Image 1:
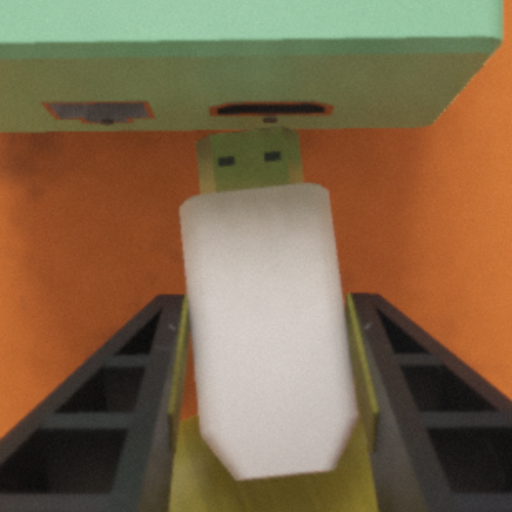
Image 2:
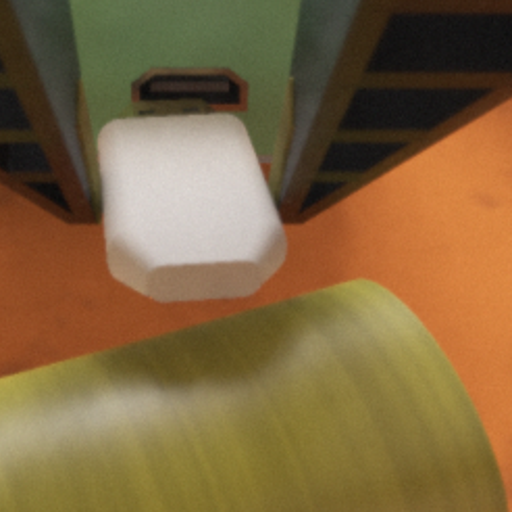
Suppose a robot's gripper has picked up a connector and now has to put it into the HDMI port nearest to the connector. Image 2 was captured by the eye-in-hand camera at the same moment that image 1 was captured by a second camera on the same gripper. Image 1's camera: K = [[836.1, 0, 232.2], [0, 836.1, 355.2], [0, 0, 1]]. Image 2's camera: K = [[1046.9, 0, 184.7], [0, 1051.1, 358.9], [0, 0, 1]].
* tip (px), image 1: (246, 137)
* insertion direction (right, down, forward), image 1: [-0.01, -1.00, -0.03]
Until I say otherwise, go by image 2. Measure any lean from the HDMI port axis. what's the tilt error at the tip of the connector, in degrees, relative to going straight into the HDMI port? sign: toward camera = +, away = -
-13°
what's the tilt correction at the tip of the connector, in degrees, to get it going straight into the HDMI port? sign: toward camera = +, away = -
+13°
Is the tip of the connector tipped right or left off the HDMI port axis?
left
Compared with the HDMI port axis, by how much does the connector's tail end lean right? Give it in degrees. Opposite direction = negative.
6
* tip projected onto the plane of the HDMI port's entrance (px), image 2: (166, 101)
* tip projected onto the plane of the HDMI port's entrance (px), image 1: (246, 112)
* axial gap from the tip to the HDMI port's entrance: 3.3 mm
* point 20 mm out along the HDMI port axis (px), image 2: (190, 178)
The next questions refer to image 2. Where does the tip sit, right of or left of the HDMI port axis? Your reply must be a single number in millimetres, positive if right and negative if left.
-3.3
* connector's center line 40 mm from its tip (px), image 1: (279, 427)
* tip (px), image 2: (166, 114)
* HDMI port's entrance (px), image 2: (189, 89)
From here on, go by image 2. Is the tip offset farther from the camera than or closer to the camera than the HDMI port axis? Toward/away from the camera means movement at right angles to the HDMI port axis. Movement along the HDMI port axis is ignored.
farther
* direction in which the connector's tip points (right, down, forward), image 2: [-0.10, -0.57, 0.81]
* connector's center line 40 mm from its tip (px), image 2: (197, 253)
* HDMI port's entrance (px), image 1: (271, 108)
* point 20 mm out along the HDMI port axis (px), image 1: (271, 258)
